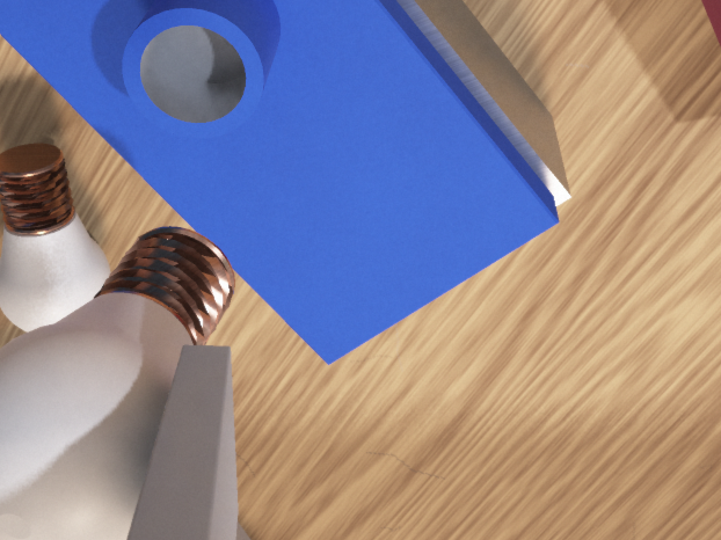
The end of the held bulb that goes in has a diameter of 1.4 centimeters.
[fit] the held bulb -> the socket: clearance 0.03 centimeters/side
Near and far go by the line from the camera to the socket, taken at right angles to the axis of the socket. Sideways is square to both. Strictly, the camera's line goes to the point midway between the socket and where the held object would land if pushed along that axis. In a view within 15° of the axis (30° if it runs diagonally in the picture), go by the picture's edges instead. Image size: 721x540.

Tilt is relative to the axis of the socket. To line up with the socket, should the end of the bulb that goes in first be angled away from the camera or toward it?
away
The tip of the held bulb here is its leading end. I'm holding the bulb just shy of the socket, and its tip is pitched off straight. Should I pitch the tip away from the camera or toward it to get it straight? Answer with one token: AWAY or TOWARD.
AWAY
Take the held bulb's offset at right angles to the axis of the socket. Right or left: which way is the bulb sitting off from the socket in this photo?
right
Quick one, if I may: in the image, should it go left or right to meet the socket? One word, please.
left
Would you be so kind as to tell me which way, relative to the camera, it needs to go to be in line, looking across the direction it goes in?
Toward the camera
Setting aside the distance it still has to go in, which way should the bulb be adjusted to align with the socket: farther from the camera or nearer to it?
Nearer
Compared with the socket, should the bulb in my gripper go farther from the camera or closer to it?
It should go closer to the camera.
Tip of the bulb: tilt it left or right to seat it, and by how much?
Left by 9°
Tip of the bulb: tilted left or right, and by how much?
Right by 9°
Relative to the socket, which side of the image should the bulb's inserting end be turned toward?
Left
